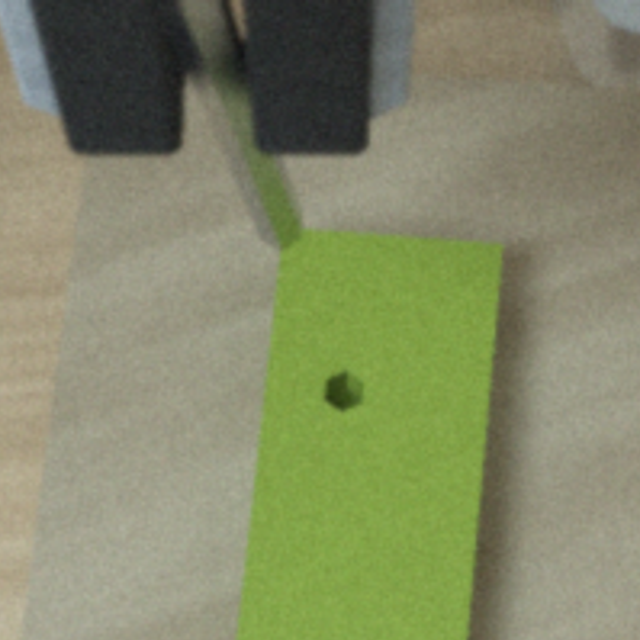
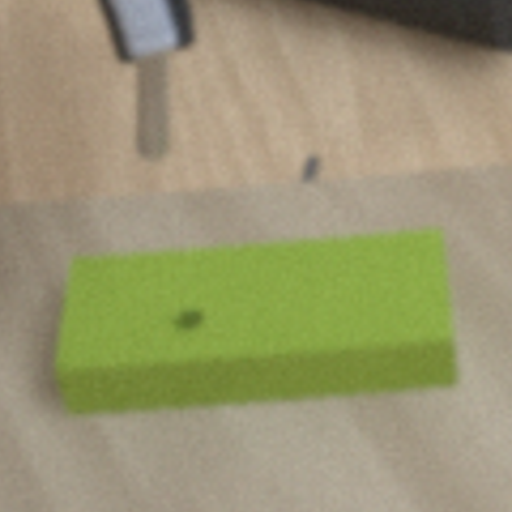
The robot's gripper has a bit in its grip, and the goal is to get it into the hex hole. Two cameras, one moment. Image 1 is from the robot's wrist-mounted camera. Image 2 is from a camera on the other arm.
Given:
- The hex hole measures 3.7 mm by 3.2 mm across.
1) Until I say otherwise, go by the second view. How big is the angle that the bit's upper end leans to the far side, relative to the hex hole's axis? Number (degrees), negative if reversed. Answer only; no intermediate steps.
-5
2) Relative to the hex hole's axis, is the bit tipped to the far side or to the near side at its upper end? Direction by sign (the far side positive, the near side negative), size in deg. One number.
-5
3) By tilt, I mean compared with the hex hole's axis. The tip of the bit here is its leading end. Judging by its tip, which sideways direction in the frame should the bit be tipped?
Right
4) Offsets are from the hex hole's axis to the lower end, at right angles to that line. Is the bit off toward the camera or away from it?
toward
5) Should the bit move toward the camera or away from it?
away
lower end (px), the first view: [282, 228]
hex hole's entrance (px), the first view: [344, 390]
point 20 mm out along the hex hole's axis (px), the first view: [337, 267]
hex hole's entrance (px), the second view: [187, 319]
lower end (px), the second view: [151, 154]
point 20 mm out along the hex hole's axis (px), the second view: [158, 174]
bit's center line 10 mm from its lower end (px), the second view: [152, 74]
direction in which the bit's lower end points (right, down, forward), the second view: [-0.15, 0.83, 0.54]
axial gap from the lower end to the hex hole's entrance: 25 mm
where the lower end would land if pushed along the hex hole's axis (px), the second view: [189, 340]
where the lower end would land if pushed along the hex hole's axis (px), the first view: [304, 390]
